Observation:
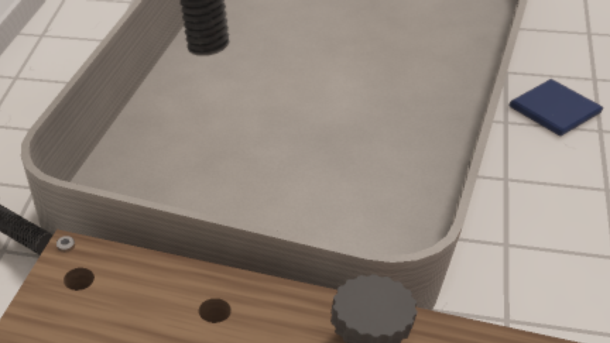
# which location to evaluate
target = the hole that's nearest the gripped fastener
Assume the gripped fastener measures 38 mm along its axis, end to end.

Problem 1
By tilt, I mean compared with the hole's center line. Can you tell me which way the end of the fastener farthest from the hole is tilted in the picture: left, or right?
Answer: Left

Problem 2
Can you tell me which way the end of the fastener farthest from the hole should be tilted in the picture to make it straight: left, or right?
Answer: Right

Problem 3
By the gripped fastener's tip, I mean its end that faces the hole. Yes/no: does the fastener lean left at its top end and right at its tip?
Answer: yes

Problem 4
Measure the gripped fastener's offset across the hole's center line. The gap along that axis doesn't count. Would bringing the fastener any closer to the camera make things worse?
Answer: No

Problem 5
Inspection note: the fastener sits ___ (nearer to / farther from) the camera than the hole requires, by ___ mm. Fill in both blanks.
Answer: Farther from, 2.5 mm

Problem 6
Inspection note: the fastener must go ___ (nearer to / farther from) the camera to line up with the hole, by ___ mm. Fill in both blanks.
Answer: Nearer to, 2.5 mm
